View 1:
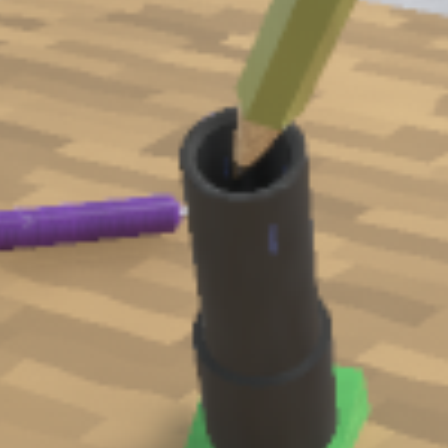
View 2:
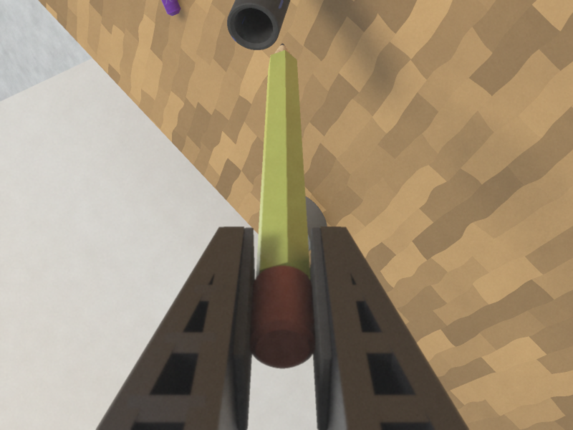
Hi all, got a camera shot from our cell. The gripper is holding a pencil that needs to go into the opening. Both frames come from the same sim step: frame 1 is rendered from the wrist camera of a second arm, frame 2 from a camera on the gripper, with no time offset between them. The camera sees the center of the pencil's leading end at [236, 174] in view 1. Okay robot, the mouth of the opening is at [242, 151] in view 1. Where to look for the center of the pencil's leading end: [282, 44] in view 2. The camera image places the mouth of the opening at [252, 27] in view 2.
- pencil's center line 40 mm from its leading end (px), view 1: [301, 28]

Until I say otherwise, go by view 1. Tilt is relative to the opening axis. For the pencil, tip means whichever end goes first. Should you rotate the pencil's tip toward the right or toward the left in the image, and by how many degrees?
Toward the right, 15°

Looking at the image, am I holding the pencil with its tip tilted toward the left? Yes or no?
Yes
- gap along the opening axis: 10 mm
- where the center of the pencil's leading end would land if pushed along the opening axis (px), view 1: [241, 216]
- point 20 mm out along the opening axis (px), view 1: [233, 59]
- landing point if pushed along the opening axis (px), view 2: [287, 29]
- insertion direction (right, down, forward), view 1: [0.08, 0.58, 0.81]

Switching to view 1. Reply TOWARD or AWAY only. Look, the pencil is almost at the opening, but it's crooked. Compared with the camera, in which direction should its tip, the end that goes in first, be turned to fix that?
TOWARD

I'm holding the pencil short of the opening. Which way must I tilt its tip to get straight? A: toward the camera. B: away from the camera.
A

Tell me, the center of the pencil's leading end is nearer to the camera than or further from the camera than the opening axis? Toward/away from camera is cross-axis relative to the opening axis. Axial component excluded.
nearer
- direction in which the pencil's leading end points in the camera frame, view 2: [0.00, -0.54, 0.84]
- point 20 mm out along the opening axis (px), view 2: [240, 60]

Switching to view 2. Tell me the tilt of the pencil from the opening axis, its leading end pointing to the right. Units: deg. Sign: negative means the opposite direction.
-4

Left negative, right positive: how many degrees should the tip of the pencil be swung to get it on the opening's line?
4°

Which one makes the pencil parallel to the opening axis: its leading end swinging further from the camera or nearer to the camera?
nearer
